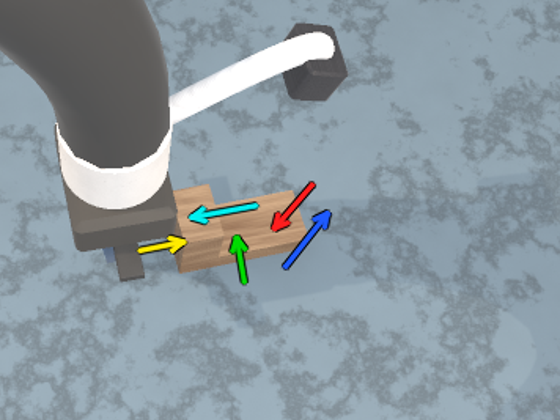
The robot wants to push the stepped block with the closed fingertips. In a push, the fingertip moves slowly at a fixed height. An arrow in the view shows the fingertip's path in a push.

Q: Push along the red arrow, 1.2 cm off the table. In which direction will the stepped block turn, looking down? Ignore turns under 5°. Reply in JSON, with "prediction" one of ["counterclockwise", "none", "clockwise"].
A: {"prediction": "clockwise"}
